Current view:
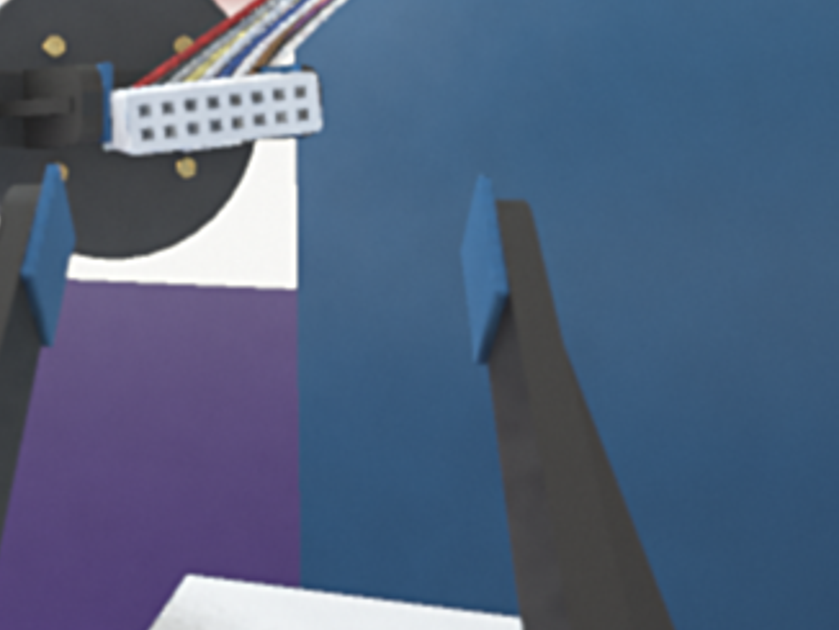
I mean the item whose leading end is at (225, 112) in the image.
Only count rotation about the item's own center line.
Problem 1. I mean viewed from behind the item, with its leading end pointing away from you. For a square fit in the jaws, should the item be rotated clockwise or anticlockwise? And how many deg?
anticlockwise, 6°
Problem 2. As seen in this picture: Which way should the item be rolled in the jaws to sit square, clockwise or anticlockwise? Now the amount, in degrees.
clockwise, 6°
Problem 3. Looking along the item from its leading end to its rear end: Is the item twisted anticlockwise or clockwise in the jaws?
anticlockwise
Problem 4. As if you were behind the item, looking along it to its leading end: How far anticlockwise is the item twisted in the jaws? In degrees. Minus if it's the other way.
-6
